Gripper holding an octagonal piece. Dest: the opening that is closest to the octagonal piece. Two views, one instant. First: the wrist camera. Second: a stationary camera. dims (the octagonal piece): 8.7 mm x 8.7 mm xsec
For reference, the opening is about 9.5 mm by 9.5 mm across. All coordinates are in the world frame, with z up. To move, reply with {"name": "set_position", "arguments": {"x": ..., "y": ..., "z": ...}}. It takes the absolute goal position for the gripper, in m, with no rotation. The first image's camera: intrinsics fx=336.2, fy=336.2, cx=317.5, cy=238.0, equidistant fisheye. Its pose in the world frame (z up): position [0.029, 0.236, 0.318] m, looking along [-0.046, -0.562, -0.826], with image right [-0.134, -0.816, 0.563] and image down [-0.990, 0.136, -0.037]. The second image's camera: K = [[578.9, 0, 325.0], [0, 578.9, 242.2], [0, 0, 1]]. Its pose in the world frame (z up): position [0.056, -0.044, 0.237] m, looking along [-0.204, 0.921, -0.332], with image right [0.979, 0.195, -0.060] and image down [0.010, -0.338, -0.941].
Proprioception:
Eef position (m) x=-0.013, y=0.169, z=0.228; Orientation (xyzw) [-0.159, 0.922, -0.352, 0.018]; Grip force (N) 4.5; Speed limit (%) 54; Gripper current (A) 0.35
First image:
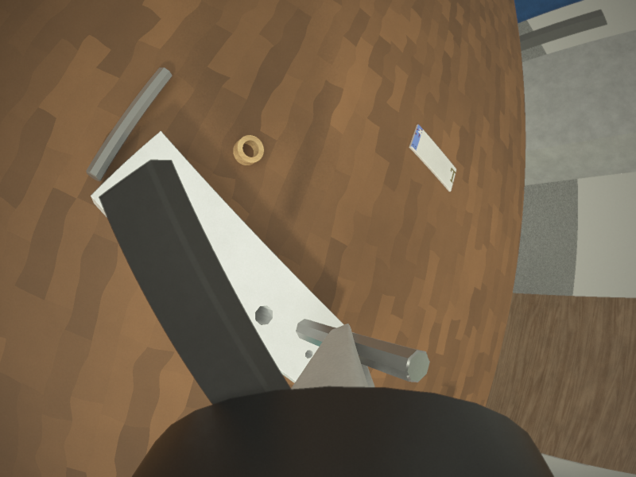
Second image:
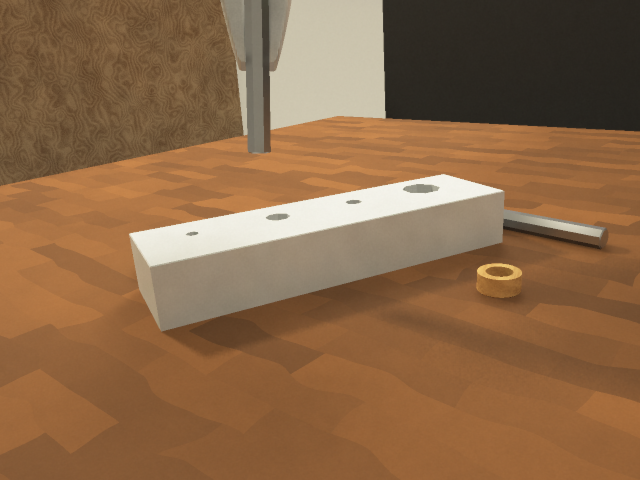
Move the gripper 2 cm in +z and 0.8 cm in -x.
{"name": "set_position", "arguments": {"x": -0.021, "y": 0.169, "z": 0.248}}
